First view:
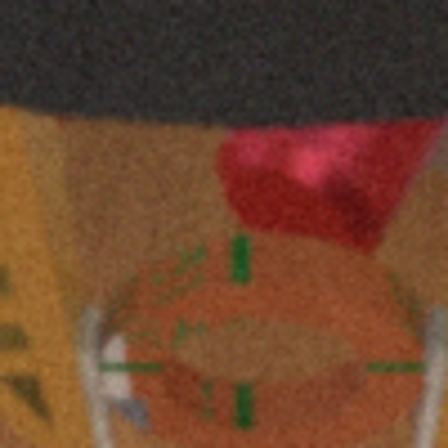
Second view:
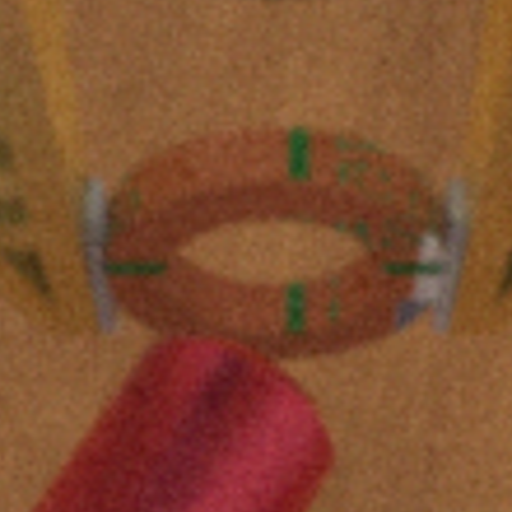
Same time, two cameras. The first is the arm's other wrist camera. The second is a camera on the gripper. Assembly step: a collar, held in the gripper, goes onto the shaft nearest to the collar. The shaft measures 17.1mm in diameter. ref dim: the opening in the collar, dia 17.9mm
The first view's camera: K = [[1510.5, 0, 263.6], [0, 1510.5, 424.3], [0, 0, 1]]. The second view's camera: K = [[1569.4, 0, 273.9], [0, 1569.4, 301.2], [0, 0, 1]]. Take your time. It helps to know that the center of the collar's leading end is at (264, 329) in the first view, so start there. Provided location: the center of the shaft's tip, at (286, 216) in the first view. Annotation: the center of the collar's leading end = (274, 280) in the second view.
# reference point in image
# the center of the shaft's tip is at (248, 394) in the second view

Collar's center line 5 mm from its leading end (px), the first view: (264, 378)
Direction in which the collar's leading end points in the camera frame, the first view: [0.00, -0.86, 0.51]
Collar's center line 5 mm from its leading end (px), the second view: (274, 229)
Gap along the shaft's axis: 11.0 mm
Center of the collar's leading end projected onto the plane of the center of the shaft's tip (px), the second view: (207, 380)
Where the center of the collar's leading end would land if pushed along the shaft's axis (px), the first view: (321, 236)
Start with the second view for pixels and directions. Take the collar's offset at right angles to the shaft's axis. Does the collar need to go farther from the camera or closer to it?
Closer to the camera, by 1.8 mm.
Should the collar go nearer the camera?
Yes
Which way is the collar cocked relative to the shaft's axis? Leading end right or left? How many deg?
Right, 28 degrees
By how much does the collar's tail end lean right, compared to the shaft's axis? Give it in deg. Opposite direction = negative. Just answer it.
-28
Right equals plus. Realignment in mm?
3.2 mm
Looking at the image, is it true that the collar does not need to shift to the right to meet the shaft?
No
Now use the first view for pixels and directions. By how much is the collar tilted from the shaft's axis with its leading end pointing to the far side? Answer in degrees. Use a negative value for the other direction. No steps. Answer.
13
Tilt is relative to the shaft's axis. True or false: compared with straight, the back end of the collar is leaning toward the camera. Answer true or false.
true
